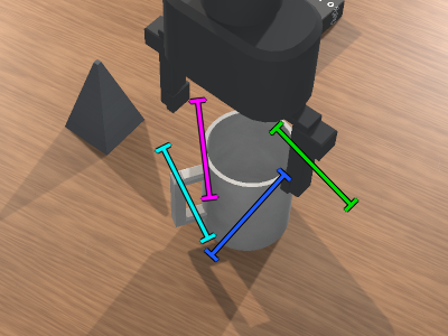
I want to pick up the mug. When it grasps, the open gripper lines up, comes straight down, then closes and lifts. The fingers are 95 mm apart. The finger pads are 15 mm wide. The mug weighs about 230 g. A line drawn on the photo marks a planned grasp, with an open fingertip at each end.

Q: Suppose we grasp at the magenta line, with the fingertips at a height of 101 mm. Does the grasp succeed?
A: No.
